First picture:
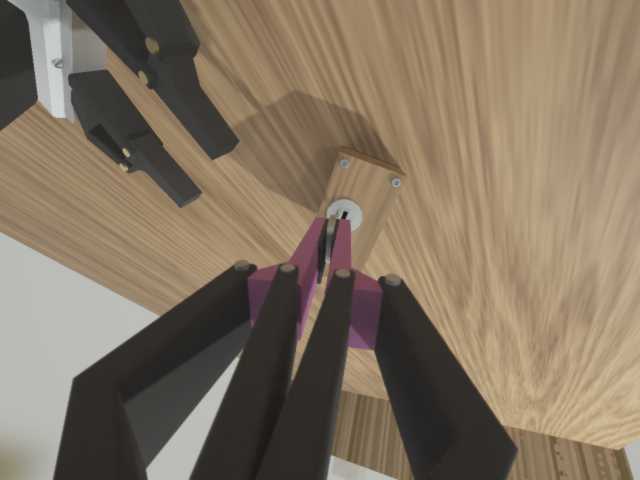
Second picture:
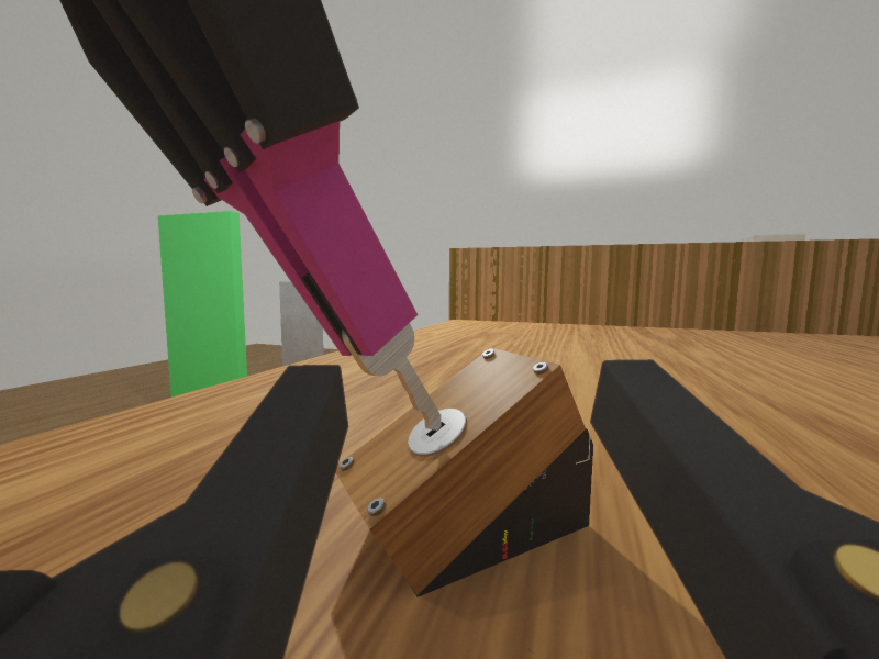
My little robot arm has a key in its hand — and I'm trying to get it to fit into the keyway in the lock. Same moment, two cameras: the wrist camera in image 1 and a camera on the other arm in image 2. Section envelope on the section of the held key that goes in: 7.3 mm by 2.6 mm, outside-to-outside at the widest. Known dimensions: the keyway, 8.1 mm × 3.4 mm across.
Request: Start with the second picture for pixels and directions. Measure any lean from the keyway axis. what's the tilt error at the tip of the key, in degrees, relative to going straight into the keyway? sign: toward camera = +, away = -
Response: -2°
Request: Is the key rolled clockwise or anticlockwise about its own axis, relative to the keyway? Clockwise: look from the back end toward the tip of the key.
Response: Anticlockwise
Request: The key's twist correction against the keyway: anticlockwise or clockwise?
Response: The twist correction is clockwise.
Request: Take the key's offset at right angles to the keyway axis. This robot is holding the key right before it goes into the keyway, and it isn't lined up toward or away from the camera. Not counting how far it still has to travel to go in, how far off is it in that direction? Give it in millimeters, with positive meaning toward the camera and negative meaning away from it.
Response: +4.6 mm
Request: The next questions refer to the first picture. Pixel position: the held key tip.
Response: [337, 215]
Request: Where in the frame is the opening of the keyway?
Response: [344, 216]
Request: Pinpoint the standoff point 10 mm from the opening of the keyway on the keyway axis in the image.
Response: [343, 221]
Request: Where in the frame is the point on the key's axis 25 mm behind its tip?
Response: [334, 227]
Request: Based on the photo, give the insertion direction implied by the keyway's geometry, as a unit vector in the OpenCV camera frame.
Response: [0.13, -0.42, 0.90]
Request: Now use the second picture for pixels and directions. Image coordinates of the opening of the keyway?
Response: [436, 429]
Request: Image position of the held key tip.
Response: [436, 427]
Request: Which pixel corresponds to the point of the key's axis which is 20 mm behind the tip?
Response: [412, 387]
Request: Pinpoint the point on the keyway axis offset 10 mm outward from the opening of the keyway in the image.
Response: [424, 409]
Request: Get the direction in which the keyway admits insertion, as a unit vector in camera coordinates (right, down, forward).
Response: [0.42, 0.84, 0.34]
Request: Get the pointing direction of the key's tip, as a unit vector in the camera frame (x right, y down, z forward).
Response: [0.44, 0.82, 0.37]
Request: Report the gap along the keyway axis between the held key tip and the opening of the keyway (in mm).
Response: 3.3
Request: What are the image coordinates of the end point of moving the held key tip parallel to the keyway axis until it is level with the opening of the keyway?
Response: [440, 434]
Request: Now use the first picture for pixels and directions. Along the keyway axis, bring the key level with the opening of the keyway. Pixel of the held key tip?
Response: [338, 213]
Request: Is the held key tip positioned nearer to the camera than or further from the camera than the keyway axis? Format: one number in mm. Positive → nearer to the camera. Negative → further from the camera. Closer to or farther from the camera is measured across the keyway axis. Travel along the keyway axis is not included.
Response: +1.6
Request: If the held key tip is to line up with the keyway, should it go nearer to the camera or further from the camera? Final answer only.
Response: Further
